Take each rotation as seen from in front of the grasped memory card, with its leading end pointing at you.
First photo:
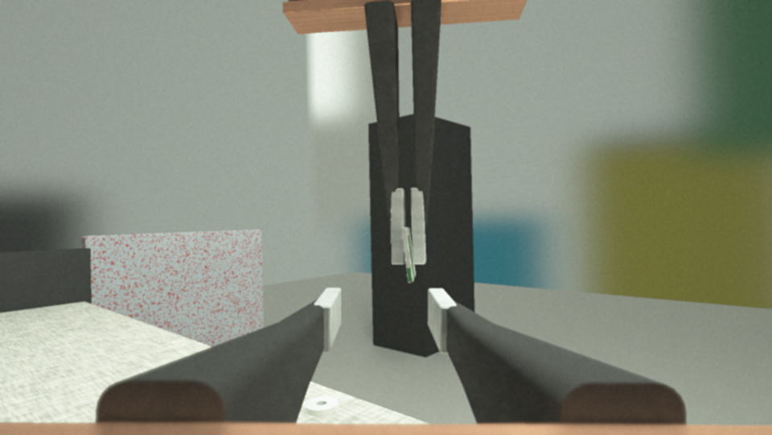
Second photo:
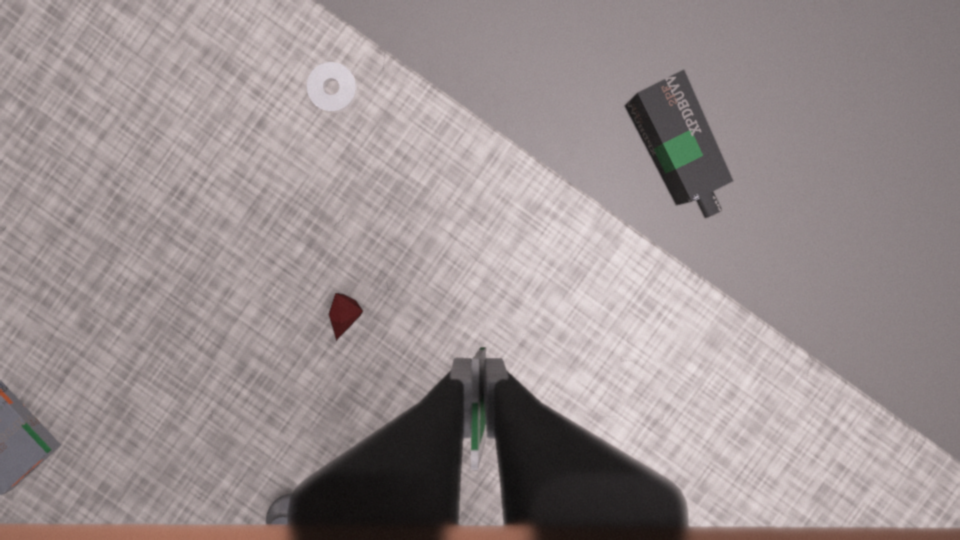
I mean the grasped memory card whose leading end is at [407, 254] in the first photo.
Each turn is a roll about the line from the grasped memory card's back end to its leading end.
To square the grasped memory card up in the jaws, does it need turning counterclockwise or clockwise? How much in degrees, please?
Clockwise, 6.2 degrees
